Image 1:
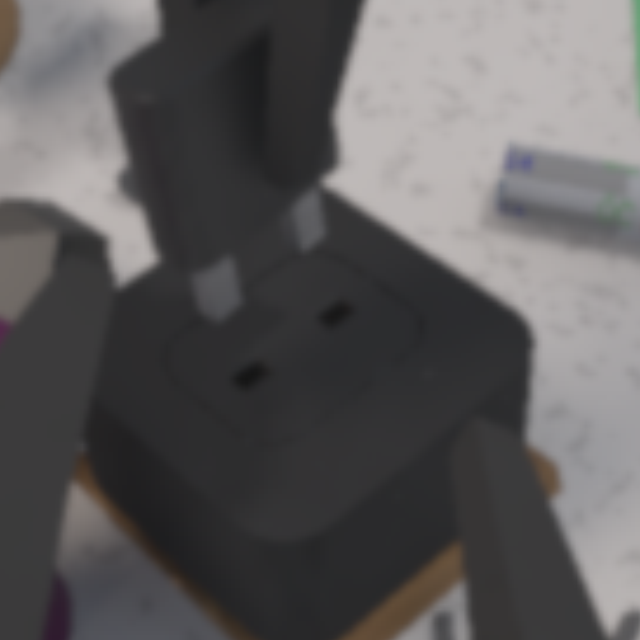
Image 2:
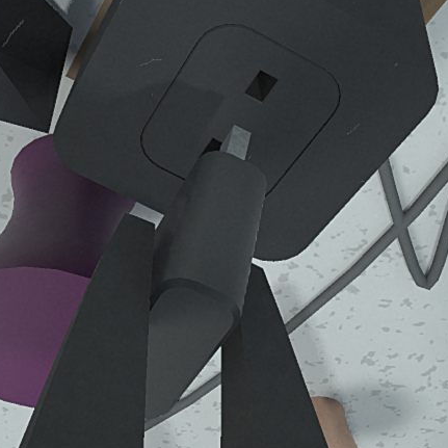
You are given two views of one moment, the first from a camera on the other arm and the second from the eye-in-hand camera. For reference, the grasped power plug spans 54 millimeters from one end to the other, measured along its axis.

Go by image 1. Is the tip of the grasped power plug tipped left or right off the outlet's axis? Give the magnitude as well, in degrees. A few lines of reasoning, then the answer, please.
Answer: Tip at (264, 274)
50 mm back along its center line: (216, 47)
If it were straight, that would be at (239, 50)
The difference has a component of 22.9 px left
At about 6.3 px/mm, that's 22.9 / 6.3 = 3.6 mm
Its rear end leans asin(3.6 / 50) = 4° that way, so its tip points right
So: right, 4°

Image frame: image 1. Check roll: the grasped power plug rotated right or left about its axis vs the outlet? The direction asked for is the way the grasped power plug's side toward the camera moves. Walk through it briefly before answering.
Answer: Across its tip, its midline runs from (209, 320) to (317, 231)
Matched to the outlet, that would run from (206, 317) to (321, 233)
So it's rolled about 4° right
So: right

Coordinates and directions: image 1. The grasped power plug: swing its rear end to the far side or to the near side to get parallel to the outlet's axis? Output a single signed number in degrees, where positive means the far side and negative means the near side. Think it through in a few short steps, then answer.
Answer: Tip at (264, 274)
50 mm back along its center line: (216, 47)
If it were straight, that would be at (239, 50)
The difference has a component of 5.8 px to the far side
At about 3.6 px/mm, that's 5.8 / 3.6 = 1.6 mm
Its rear end leans asin(1.6 / 50) = 2° that way, so its tip points to the near side
So: -2

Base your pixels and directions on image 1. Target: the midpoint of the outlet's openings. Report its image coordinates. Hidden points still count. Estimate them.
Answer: (293, 342)

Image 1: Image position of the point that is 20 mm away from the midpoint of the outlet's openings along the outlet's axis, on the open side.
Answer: (286, 267)

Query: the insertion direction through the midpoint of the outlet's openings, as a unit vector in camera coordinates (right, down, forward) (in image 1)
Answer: [0.07, 0.70, 0.71]

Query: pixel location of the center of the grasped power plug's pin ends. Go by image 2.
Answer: (214, 173)

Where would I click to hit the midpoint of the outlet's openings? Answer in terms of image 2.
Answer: (236, 121)

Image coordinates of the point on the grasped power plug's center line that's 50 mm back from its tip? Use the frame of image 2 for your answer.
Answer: (166, 342)

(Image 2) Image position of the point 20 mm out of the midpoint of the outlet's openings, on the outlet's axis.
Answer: (230, 172)

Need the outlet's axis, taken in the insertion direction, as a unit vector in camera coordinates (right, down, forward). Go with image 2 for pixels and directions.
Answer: [0.11, -0.64, 0.76]

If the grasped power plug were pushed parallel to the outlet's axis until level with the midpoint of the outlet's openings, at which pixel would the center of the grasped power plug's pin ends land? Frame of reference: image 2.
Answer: (221, 125)

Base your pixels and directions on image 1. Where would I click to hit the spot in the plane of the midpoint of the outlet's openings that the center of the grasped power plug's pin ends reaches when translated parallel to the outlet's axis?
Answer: (272, 344)
